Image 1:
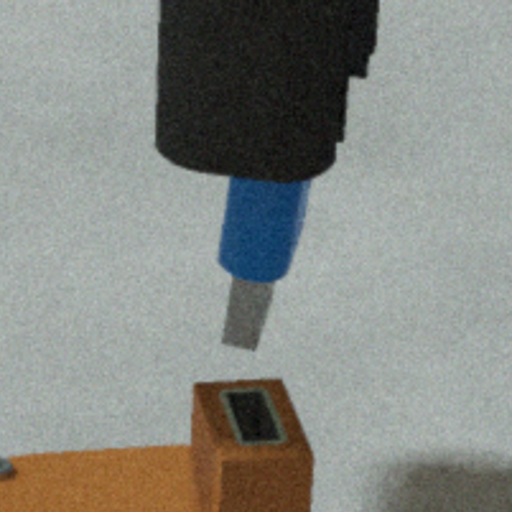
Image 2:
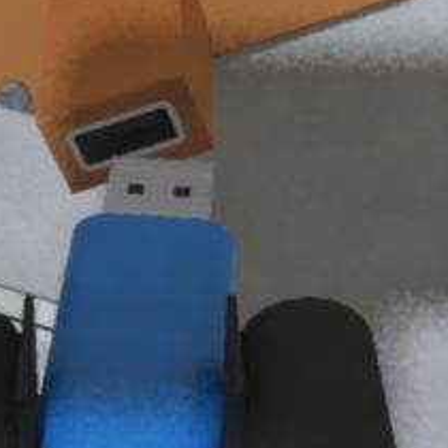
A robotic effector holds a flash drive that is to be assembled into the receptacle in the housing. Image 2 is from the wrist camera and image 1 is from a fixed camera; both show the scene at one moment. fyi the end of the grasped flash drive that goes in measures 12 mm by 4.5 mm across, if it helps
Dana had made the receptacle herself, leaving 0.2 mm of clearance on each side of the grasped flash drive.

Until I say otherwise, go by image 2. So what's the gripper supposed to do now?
Tilt the flash drive's rear end 5° to the right and 7° toward the viewer, pivoting on its leading end. Roll it 21° anticlockwise, as seen from its rear end. Move the flash drive 5 mm to the left and 2 mm away from the viewer. Then push it straight in.
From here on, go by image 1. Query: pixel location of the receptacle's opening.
(252, 416)
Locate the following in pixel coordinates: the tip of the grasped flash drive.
(246, 322)
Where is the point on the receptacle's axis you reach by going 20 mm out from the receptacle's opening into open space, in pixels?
(260, 277)
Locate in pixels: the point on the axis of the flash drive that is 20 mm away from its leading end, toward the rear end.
(269, 190)
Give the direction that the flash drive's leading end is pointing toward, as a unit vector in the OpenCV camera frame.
[-0.21, 0.75, 0.63]
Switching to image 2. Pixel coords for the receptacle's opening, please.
(125, 136)
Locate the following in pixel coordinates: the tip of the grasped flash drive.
(163, 172)
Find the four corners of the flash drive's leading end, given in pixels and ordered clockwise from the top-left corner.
(112, 154), (215, 161), (214, 190), (112, 184)
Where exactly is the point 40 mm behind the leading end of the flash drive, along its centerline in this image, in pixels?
(126, 442)
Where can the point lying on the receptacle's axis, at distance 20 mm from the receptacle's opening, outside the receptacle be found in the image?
(123, 233)
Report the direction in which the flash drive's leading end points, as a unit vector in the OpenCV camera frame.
[0.08, -0.64, 0.77]
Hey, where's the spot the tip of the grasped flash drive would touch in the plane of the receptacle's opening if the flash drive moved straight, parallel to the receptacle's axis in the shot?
(163, 122)
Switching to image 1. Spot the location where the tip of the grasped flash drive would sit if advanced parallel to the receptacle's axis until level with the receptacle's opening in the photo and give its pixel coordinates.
(243, 396)
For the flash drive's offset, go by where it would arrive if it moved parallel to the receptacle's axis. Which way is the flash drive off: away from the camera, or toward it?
away
